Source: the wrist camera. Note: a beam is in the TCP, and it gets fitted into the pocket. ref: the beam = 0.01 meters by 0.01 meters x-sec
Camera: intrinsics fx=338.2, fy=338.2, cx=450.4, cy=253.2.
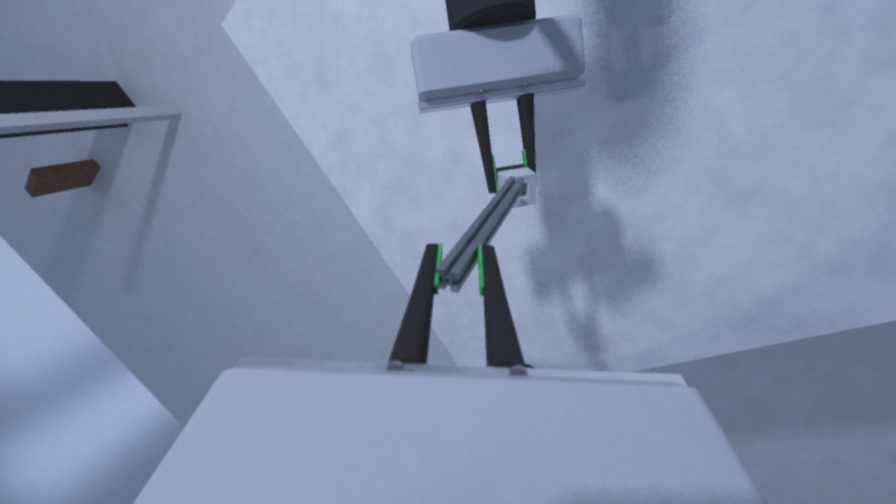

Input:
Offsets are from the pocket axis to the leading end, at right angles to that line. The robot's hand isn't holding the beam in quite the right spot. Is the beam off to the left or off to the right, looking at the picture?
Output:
It's off to the left.
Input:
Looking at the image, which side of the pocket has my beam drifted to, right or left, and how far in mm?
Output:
Left, 7.4 mm
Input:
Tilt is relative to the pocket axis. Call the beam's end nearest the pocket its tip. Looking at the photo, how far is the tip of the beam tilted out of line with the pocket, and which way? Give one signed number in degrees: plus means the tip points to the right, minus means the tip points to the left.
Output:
30°
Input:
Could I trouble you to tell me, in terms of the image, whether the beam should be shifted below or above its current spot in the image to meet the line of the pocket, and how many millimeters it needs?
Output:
Below, 9.3 mm
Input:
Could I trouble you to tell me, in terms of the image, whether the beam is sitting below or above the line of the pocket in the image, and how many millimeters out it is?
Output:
Above, 9.3 mm
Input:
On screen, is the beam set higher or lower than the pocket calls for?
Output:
higher
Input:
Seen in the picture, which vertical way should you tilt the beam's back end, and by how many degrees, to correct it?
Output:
Up, 4°
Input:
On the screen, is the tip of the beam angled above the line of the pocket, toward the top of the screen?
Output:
Yes
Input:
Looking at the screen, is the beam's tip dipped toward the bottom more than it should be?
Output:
No
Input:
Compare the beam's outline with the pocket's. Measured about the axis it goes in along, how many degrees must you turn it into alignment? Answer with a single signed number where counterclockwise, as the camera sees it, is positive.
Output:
+8 degrees
